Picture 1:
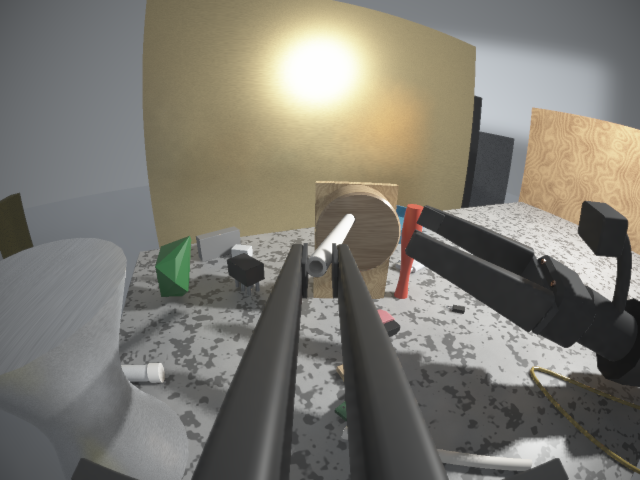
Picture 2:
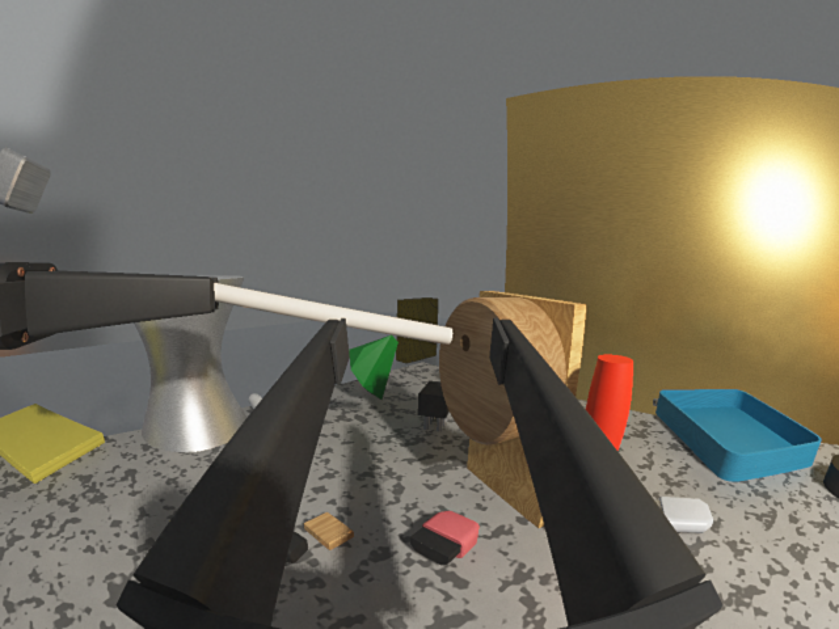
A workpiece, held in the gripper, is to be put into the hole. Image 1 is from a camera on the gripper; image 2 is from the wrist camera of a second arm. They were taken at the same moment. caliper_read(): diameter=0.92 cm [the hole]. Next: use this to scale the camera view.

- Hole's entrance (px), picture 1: (350, 219)
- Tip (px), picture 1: (349, 219)
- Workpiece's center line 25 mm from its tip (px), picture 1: (346, 223)
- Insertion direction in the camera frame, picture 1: [0.00, -0.40, 0.92]
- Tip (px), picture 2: (449, 336)
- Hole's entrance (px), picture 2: (465, 343)
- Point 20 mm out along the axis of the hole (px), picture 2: (431, 345)
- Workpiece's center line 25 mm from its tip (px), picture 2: (403, 328)
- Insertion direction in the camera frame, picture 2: [0.90, -0.03, 0.42]
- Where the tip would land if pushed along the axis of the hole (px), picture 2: (463, 335)
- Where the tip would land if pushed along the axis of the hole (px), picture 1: (348, 215)
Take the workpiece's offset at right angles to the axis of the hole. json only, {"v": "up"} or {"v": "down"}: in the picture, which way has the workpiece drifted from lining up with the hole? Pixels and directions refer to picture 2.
{"v": "up"}
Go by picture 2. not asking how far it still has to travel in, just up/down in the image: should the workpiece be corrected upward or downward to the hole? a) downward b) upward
a
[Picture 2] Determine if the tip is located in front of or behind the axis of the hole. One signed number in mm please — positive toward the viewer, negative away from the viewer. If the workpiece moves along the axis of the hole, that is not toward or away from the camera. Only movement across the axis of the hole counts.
-1.3
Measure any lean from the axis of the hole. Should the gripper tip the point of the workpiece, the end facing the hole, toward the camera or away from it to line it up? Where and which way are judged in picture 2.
Away from it
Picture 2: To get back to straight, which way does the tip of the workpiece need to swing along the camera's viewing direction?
Away from the camera
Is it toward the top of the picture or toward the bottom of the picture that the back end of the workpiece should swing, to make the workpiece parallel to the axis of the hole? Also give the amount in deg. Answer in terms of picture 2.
13 deg down
